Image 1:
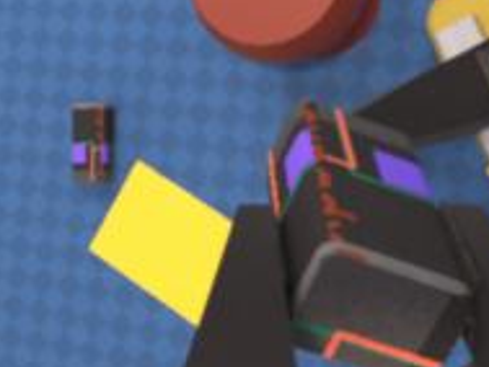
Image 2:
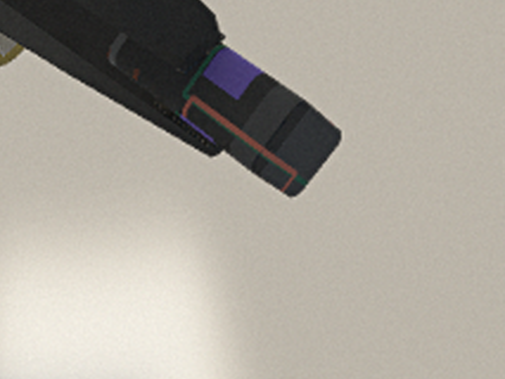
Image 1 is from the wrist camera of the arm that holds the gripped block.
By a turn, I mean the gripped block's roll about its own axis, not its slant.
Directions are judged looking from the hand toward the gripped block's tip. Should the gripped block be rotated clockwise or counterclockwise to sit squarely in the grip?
counterclockwise
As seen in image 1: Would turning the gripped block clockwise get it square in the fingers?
no
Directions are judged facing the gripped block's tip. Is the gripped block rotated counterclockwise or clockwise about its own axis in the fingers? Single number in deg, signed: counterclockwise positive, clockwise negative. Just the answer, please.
21
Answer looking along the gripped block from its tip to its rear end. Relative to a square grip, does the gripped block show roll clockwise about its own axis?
no
